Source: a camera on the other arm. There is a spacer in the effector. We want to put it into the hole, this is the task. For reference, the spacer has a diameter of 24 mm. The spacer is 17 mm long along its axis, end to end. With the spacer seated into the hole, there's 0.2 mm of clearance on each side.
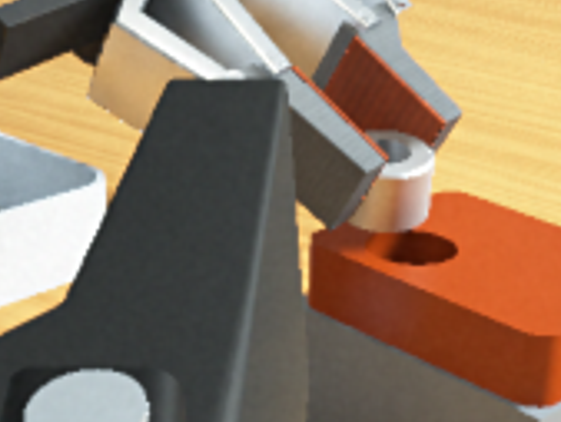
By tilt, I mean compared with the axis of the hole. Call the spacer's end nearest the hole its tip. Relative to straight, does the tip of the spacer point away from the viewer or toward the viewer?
away
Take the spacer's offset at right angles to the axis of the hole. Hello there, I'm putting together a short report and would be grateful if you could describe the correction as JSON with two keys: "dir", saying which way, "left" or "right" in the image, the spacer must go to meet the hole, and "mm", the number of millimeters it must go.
{"dir": "right", "mm": 8.1}
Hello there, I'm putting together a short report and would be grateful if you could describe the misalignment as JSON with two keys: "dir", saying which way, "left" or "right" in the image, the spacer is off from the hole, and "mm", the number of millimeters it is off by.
{"dir": "left", "mm": 8.1}
